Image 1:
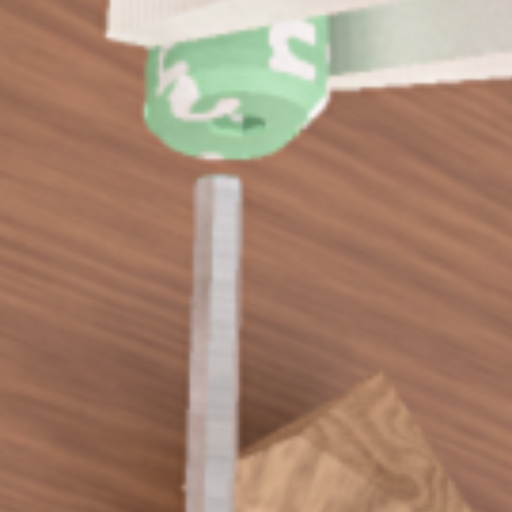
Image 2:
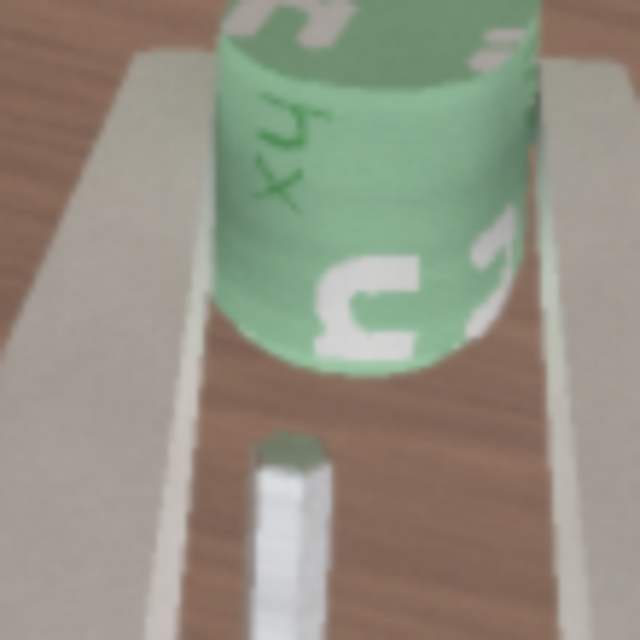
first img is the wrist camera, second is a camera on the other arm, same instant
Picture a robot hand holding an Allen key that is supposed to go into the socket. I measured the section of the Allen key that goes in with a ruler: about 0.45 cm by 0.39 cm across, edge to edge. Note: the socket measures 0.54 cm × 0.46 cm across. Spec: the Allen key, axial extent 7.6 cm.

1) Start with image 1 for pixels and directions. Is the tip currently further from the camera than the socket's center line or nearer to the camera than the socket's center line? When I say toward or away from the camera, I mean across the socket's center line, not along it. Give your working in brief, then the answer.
Image 1: tip at (220, 181), socket at (236, 125)
Image 2: tip at (291, 450), socket at (366, 294)
Let g be the gap along the axis, d the offset away from image 1's camera, and s the offset to the right in image 1
s ≈ -1.4 mm
In image 1 it looks 5.1 mm out along the axis: 0.93 g + 0.37 d = 5.1
In image 2 it looks 8.0 mm out along the axis: 0.89 g - 0.4 d + 0.23 s = 8.0
Solving: g = 7.3 mm, d = -4.6 mm
=> Nearer

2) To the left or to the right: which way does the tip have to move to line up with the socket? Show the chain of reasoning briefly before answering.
Tip at (220, 181), socket at (236, 125)
Gap along the axis ≈ 7.3 mm
Pushed straight in, it lands at (222, 106)
Its miss has a component of 14.5 px to the left
Scale that way ≈ 10.66 px/mm
Offset = 14.5 / 10.66 = 1.4 mm
=> Right
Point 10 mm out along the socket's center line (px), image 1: (233, 225)
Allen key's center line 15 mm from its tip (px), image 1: (215, 339)
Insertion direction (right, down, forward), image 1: [0.03, -0.96, 0.29]
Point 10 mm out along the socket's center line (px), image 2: (356, 468)
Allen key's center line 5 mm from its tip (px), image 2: (287, 537)
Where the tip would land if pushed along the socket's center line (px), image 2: (298, 320)

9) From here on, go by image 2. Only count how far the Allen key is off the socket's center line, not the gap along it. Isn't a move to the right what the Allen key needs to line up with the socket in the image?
Yes

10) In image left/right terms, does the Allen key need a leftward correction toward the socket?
No
